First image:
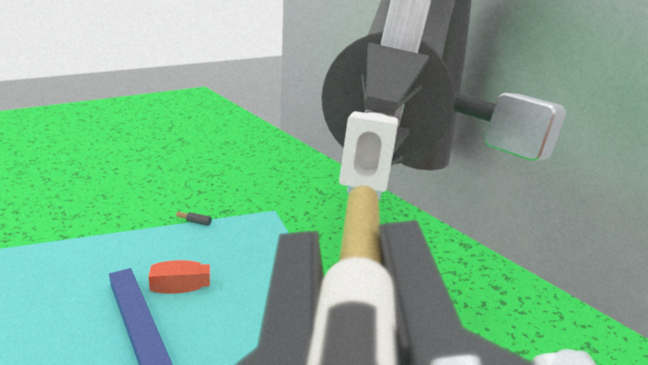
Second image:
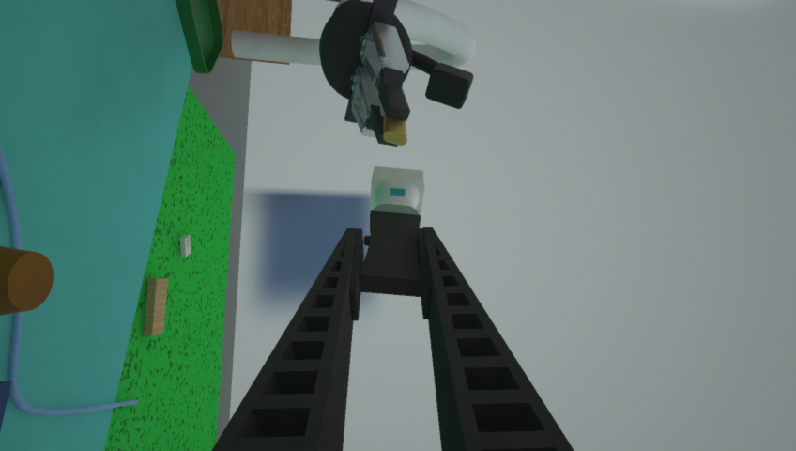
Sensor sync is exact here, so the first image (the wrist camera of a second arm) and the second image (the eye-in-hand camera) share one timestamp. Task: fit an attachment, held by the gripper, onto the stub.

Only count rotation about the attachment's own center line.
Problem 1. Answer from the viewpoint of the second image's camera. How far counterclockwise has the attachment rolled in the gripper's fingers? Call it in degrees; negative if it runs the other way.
-5
